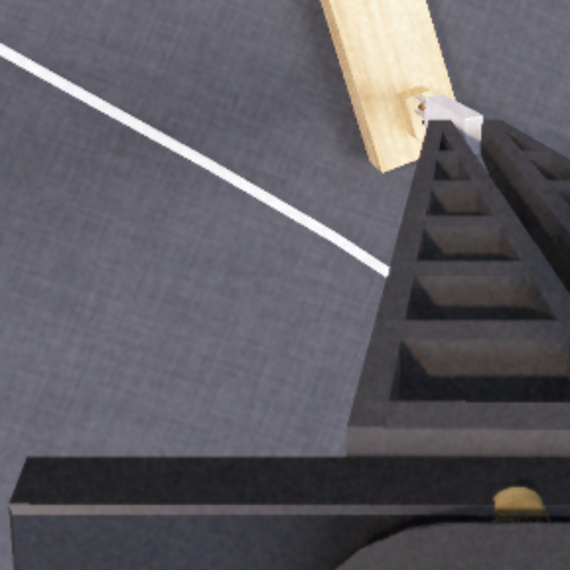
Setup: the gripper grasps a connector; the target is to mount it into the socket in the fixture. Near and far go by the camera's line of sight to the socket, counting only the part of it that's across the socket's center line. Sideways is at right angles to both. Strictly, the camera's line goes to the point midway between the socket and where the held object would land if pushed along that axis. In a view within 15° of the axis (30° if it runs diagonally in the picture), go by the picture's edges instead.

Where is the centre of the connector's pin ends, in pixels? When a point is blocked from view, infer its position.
[416, 103]

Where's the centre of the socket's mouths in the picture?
[424, 115]

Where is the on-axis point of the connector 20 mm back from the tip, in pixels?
[472, 135]

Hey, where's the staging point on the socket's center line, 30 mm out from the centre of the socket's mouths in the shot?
[481, 148]

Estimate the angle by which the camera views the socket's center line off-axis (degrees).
24 deg

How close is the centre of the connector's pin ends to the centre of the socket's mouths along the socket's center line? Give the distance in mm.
1.5 mm

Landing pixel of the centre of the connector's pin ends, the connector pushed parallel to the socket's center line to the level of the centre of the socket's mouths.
[414, 102]

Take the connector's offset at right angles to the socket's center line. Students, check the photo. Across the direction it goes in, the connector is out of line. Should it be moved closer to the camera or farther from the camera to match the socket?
Farther

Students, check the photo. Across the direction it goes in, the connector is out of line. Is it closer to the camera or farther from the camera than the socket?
Closer

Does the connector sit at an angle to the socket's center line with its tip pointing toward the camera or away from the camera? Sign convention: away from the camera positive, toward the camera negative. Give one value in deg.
-16

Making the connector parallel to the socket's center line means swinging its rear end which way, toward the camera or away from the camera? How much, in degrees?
toward, 16 deg

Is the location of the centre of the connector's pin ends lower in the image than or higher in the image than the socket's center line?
higher

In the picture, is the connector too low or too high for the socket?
It's too high in the picture.

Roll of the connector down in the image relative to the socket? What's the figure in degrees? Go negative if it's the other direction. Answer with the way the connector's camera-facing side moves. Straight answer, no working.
-14

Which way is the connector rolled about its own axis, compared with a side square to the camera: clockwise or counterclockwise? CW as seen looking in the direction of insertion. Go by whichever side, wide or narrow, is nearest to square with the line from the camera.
counterclockwise

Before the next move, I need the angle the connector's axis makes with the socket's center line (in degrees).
16 deg
